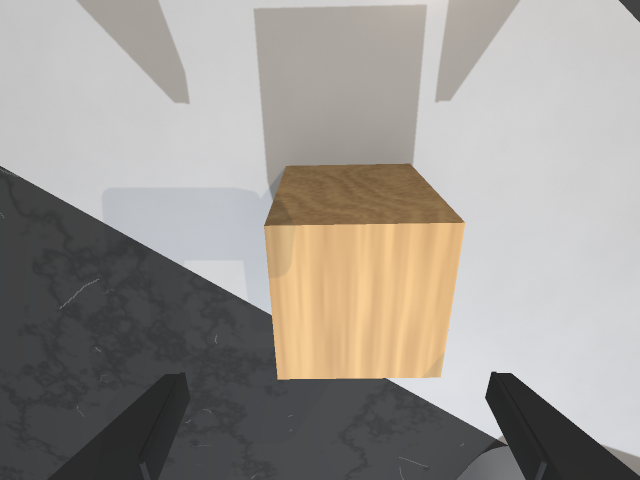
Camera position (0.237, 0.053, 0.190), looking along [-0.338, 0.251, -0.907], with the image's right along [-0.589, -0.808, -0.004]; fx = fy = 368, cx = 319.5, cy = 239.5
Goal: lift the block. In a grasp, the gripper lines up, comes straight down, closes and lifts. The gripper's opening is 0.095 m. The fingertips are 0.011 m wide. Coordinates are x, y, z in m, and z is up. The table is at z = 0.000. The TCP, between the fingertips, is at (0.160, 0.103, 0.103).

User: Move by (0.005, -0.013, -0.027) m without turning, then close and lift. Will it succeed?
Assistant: Yes

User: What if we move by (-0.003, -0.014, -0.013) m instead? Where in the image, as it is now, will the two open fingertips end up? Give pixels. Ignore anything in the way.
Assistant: (236, 342) and (513, 341)

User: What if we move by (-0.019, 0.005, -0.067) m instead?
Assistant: (251, 308) and (440, 307)

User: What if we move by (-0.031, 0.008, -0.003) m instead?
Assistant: (236, 439) and (502, 438)

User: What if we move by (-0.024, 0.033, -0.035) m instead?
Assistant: (199, 388) and (410, 387)

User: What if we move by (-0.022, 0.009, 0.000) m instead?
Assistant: (215, 434) and (492, 433)

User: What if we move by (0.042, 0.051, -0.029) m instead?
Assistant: (41, 318) and (287, 318)

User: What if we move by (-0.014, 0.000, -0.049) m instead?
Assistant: (245, 318) and (455, 317)
